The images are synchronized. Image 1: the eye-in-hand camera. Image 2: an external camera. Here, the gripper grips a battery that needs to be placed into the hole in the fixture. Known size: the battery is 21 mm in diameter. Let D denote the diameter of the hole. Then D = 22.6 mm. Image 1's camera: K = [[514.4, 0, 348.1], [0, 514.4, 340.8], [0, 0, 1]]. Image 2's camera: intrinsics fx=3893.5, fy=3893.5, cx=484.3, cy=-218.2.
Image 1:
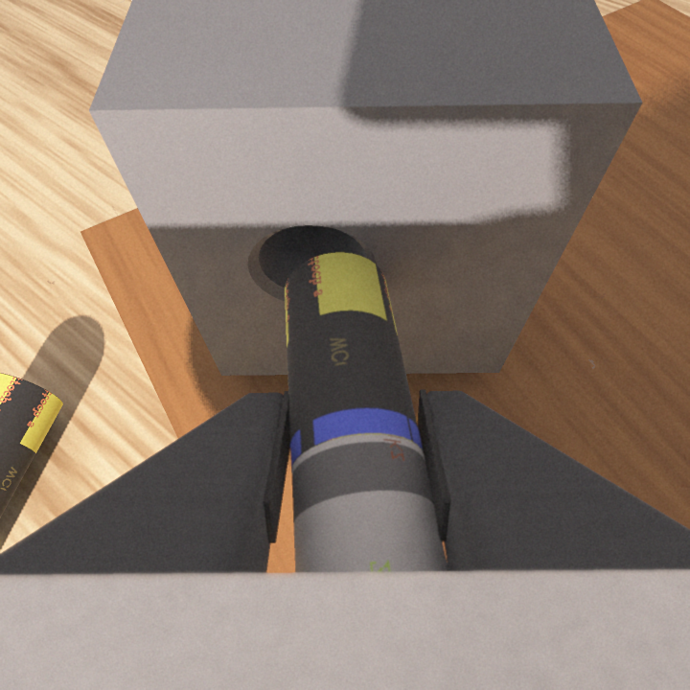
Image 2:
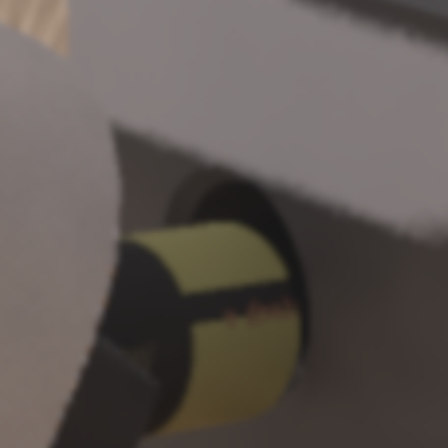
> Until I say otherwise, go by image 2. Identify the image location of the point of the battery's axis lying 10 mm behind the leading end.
(163, 332)

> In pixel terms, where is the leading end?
(232, 321)

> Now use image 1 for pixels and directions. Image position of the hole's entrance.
(312, 270)

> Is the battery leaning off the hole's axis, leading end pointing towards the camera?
no

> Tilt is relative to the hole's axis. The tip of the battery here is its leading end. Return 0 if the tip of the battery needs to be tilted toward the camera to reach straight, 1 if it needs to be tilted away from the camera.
0

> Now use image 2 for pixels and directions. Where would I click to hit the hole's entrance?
(234, 286)

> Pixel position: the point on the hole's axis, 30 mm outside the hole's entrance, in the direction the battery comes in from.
(3, 352)

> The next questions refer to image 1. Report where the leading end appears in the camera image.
(335, 290)

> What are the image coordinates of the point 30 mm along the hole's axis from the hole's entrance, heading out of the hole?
(307, 403)

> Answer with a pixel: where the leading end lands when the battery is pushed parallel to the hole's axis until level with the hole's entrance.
(335, 275)

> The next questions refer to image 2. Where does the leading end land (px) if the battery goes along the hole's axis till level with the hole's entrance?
(261, 312)

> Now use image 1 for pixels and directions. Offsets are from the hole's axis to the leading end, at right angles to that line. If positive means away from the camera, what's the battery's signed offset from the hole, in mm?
+1 mm

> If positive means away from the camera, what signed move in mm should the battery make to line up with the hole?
-1 mm

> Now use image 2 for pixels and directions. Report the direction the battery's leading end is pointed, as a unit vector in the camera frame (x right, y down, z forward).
[0.68, -0.01, 0.74]
